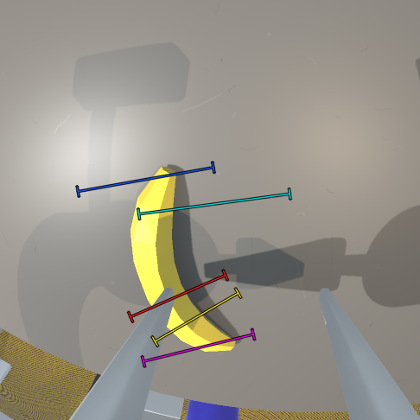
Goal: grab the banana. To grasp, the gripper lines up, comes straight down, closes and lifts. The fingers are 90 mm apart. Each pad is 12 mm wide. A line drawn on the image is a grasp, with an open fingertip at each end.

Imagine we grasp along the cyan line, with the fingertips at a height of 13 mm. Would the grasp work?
No.
